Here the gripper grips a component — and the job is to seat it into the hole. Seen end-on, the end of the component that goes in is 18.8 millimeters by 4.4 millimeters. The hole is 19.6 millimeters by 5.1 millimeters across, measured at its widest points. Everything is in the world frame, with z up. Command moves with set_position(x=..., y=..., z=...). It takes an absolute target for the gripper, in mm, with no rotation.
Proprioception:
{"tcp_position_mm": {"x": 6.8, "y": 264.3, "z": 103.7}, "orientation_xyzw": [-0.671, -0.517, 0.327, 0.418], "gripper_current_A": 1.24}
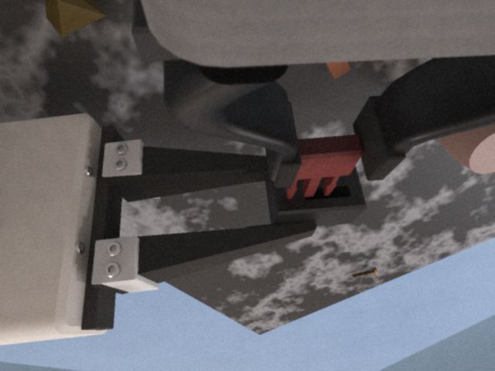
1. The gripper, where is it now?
{"x": 6.8, "y": 264.3, "z": 103.7}

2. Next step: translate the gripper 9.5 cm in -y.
set_position(x=6.8, y=169.3, z=103.7)
